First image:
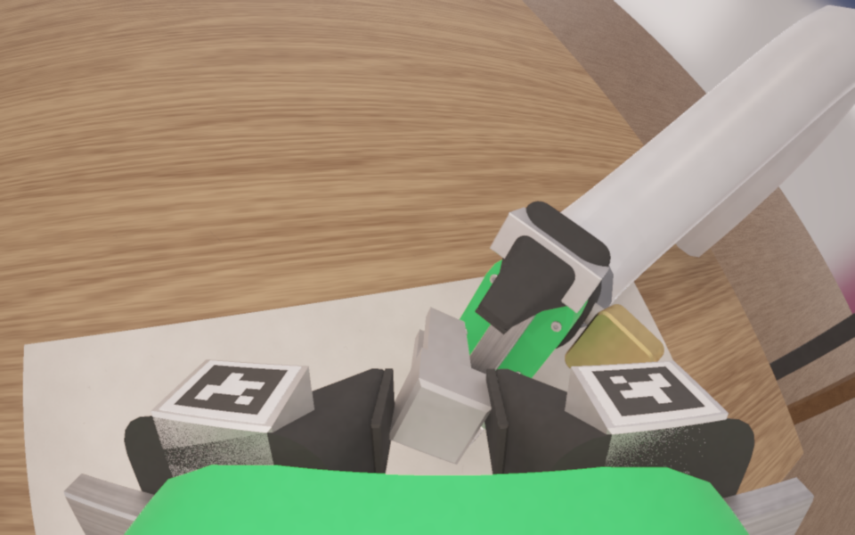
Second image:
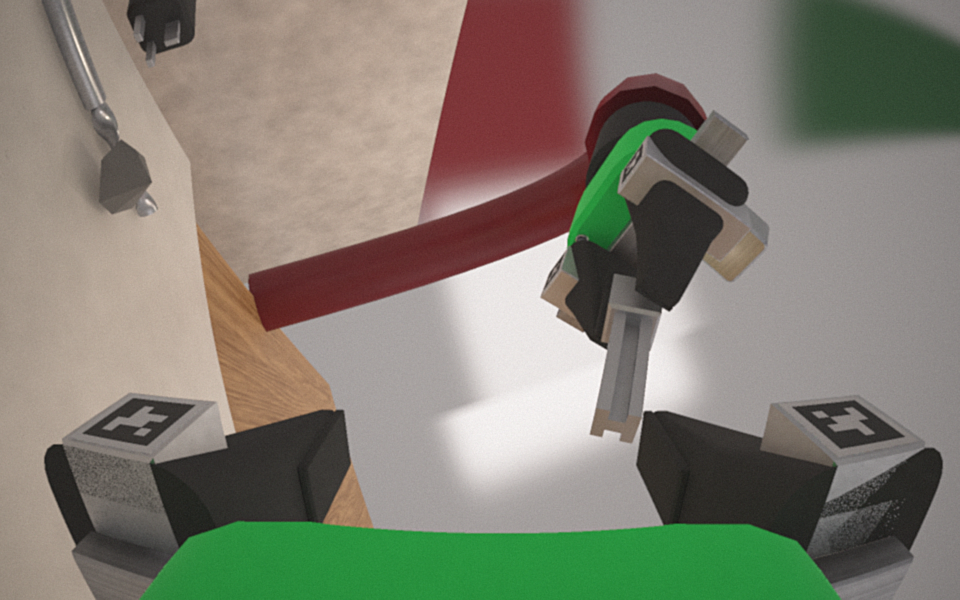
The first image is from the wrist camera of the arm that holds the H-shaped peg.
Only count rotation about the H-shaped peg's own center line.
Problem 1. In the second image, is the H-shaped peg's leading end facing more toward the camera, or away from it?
Toward
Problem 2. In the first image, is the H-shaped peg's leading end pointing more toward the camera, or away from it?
Away
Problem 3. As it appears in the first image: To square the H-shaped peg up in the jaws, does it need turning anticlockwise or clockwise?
Anticlockwise
